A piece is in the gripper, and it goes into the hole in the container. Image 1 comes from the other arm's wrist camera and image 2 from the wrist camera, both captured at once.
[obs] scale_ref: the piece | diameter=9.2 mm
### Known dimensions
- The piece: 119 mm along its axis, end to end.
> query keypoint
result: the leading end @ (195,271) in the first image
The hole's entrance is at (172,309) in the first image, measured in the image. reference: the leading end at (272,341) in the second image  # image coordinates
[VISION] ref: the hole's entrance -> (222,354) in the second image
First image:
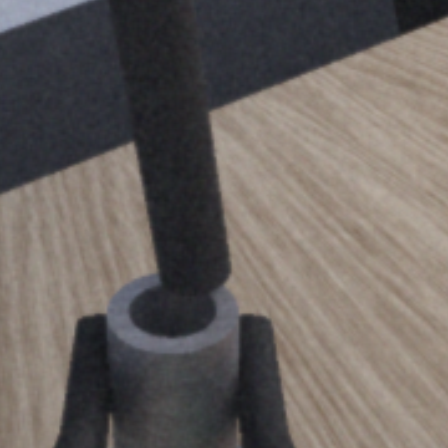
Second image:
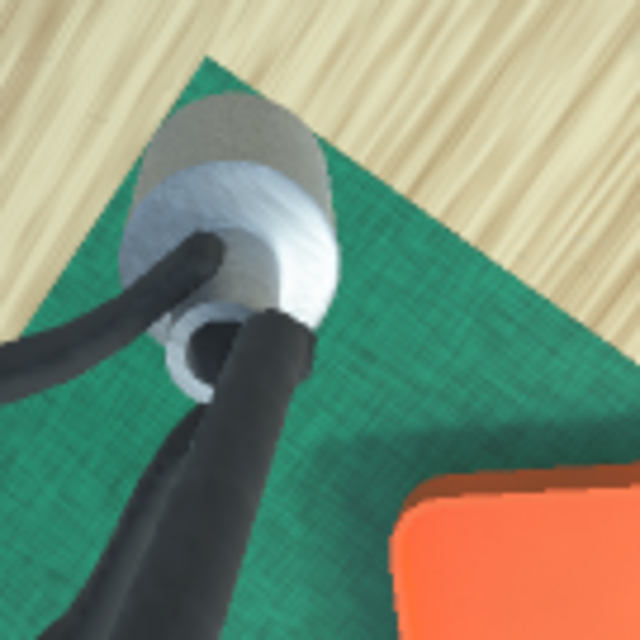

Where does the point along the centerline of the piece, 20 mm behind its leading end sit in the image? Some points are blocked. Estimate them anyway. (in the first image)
(172,130)
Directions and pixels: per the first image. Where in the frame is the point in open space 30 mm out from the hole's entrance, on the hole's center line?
(167,69)
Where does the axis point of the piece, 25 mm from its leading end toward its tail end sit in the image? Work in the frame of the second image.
(246,411)
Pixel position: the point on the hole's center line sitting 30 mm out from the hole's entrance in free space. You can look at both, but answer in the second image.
(216,456)
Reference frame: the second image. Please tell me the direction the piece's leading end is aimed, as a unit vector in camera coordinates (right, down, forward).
[0.22, -0.32, 0.92]
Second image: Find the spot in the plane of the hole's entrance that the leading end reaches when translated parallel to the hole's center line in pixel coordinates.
(272,338)
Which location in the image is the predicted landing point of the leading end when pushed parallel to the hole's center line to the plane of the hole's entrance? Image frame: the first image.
(195,277)
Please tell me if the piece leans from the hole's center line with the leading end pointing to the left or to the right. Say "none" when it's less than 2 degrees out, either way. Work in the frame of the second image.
Right
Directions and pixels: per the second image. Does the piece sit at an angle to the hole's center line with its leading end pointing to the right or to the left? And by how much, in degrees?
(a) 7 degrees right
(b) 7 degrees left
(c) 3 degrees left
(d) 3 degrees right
a
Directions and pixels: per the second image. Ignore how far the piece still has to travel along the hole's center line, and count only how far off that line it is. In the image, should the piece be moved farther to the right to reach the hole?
No
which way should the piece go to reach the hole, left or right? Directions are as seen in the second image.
left
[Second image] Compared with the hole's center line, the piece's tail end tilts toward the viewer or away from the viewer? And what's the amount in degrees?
3 degrees toward
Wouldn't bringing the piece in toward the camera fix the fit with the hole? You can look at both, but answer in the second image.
No
